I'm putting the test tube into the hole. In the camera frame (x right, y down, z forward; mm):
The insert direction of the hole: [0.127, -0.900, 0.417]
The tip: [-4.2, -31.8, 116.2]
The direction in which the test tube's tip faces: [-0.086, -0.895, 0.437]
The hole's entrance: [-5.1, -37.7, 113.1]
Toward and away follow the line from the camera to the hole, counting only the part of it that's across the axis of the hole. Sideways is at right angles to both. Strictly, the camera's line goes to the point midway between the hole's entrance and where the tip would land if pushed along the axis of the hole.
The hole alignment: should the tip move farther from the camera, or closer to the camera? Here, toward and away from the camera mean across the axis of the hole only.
closer
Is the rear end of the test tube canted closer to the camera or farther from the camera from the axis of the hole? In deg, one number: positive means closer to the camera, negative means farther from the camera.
+3
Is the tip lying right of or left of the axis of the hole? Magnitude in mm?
2 mm right
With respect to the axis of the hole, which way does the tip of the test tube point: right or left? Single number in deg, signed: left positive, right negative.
+12
